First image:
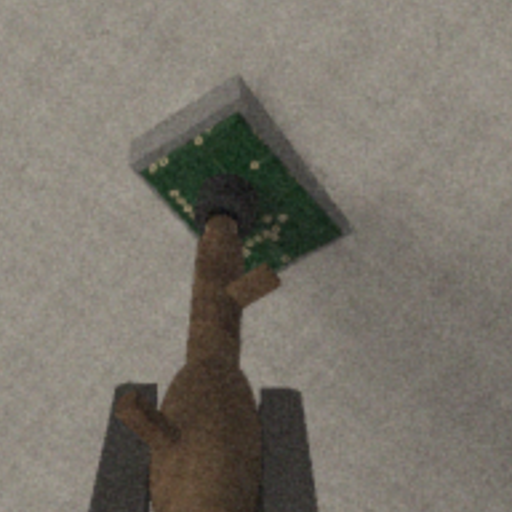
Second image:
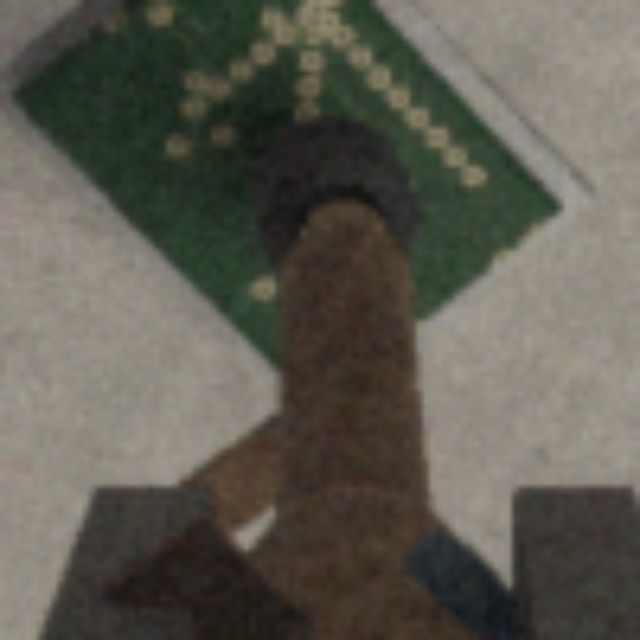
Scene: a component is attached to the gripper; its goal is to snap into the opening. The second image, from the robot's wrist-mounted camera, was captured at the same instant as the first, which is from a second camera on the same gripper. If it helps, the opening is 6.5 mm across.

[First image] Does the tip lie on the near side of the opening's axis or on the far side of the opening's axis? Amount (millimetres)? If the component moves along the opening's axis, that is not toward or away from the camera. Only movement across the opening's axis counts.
0.0 mm
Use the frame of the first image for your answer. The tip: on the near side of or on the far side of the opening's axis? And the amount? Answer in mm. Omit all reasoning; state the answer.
0.0 mm
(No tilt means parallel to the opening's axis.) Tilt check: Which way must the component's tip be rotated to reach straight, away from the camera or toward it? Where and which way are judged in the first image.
The tip must be rotated 4° toward the camera.
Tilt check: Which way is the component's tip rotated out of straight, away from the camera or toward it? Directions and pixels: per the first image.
The tip is rotated 4° away from the camera.
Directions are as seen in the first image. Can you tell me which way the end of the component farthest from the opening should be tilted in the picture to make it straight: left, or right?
Left
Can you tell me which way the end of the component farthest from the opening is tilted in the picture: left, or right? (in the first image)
Right
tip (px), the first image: [221, 227]
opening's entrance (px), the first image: [223, 221]
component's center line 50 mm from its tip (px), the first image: [209, 417]
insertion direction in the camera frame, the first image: [0.14, -0.40, 0.91]
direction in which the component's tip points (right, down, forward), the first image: [0.05, -0.36, 0.93]
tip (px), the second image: [343, 237]
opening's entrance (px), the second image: [340, 227]
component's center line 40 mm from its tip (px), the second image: [355, 544]
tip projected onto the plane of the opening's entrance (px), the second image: [340, 226]
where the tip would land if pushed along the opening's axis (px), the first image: [223, 221]
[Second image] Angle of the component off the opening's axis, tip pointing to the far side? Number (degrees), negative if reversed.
-2
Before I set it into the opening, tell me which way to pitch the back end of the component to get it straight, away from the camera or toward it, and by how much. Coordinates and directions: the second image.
Toward the camera by 2°
